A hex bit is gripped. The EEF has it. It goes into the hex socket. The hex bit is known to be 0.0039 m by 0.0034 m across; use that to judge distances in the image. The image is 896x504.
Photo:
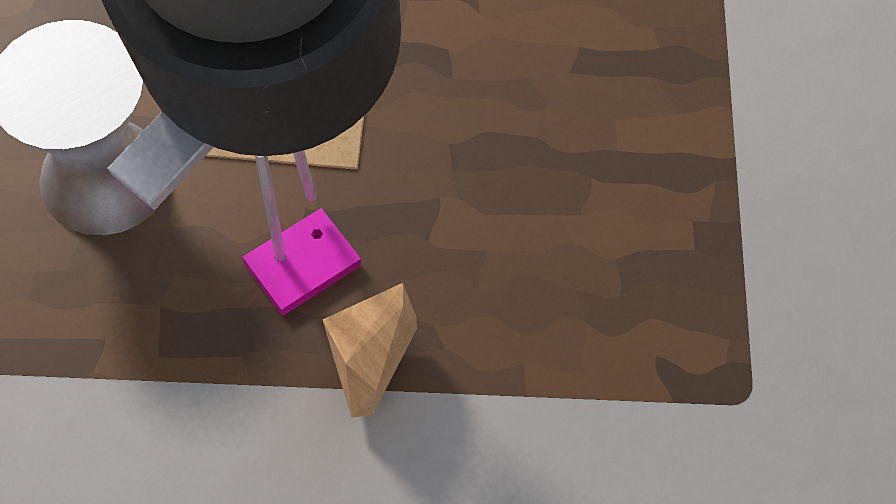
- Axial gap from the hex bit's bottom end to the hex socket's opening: 9.1 mm
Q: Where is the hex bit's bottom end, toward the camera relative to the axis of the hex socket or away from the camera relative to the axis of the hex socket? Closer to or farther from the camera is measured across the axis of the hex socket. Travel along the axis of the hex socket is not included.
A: Away
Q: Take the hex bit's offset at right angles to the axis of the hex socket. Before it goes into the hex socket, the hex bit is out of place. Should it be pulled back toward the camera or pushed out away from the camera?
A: Pulled back
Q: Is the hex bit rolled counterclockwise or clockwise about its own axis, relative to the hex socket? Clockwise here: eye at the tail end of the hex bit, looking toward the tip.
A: Counterclockwise
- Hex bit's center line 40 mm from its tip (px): (300, 159)
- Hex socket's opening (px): (317, 233)
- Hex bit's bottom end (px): (311, 196)
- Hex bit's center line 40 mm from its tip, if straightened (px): (304, 141)
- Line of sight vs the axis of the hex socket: 26°
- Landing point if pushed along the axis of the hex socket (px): (312, 208)
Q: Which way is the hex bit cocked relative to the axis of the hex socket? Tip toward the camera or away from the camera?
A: Away
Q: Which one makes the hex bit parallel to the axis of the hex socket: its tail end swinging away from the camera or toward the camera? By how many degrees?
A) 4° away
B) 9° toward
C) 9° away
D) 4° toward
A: C
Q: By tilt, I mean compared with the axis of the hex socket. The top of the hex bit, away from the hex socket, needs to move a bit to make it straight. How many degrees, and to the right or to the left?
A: 3° to the right
